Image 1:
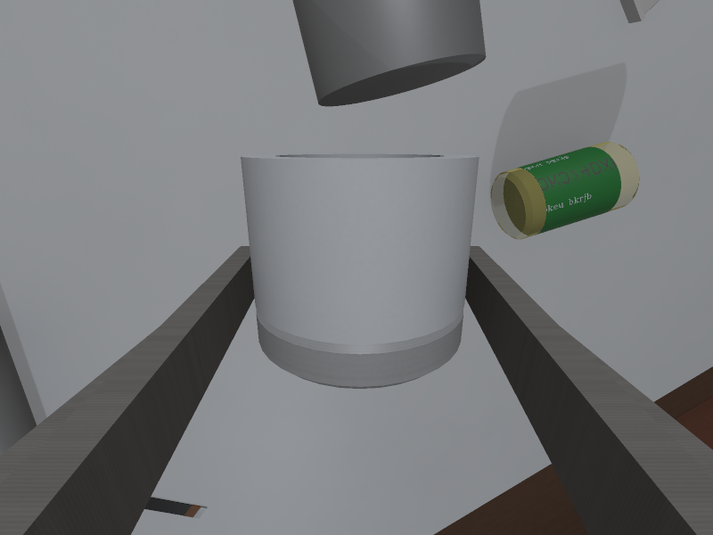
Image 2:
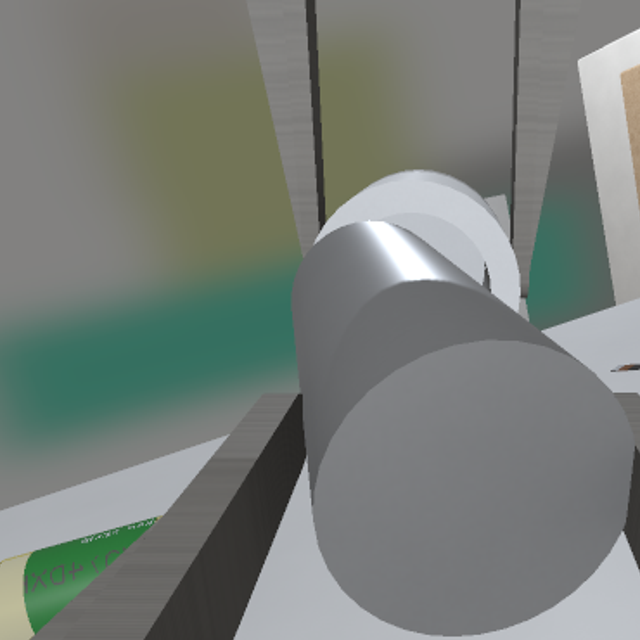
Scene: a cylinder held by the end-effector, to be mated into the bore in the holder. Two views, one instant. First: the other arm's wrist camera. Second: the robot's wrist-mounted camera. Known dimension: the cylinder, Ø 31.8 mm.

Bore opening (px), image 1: [359, 155]
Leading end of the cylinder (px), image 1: [398, 83]
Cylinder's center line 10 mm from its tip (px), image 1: [387, 24]
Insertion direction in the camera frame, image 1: [0.00, 0.95, 0.31]
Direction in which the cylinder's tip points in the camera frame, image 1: [0.23, 0.93, 0.30]
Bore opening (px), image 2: [412, 293]
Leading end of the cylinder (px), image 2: [372, 303]
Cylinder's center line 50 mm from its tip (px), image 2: [420, 388]
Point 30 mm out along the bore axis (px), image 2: [404, 330]
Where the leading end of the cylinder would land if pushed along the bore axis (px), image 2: [378, 288]
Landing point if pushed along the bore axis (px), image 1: [396, 155]

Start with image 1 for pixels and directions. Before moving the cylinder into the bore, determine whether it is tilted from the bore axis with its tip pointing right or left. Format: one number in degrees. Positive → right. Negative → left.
13

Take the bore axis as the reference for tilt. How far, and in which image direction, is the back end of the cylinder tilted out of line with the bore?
13° to the left

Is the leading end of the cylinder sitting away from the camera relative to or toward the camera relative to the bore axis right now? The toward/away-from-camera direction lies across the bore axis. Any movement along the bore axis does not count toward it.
Toward
